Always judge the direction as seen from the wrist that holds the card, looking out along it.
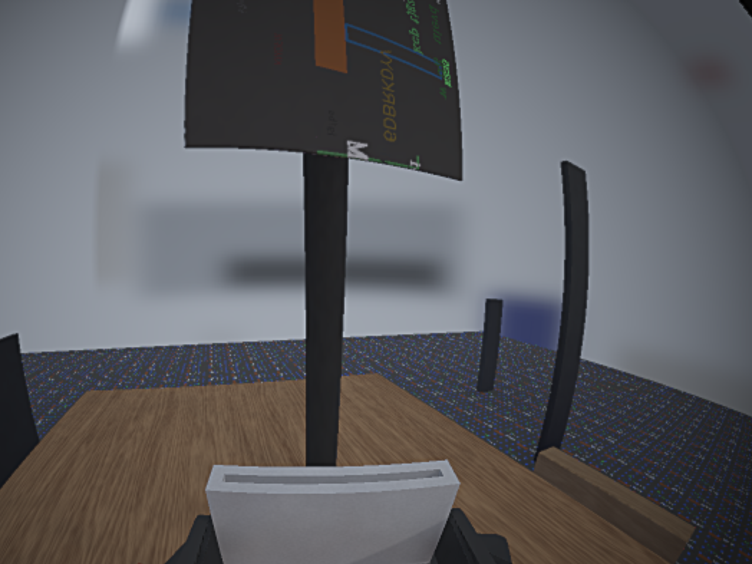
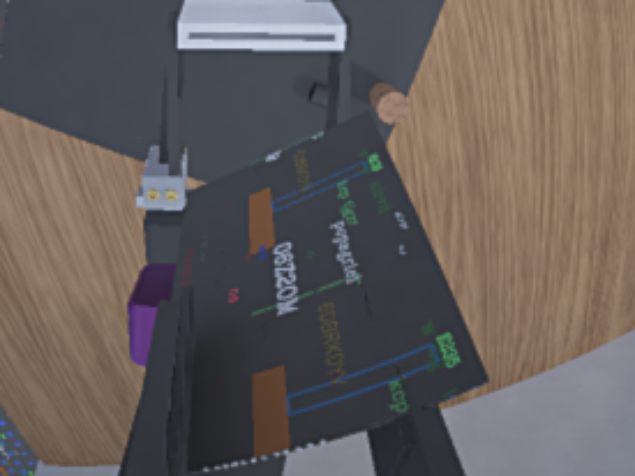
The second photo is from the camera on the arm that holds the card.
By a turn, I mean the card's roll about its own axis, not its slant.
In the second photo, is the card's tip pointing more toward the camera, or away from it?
away
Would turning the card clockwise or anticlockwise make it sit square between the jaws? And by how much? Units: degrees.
clockwise, 29°
